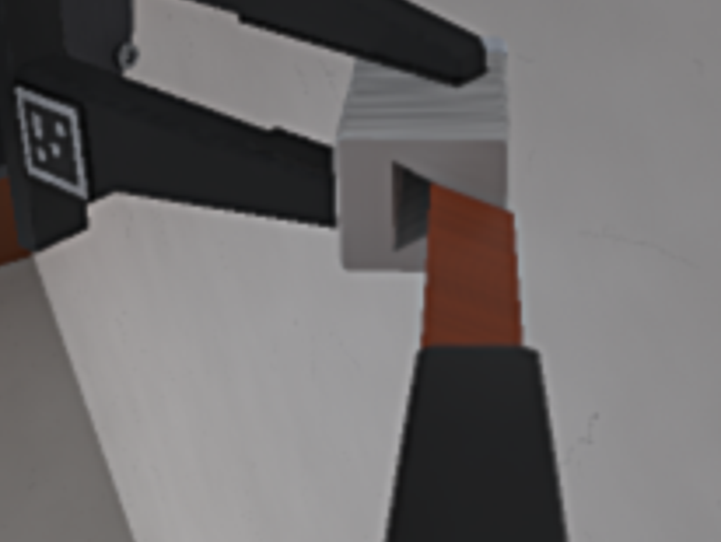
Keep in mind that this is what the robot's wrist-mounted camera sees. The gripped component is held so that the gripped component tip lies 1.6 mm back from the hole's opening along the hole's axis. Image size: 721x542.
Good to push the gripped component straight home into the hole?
Not yet. Tilt the gripped component's tail end 3 degrees to the far side, pivoting on its tip. Turn it 8 degrees clockwise, as seen from its tail end. Shift the gripped component 4.4 mm left. Then push it straight in.

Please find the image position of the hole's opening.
(422, 207)

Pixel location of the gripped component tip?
(463, 218)

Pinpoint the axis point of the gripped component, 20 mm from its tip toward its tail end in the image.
(462, 313)

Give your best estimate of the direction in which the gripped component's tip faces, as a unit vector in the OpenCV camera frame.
[0.01, -0.35, 0.94]

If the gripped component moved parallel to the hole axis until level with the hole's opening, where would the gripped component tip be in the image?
(463, 210)
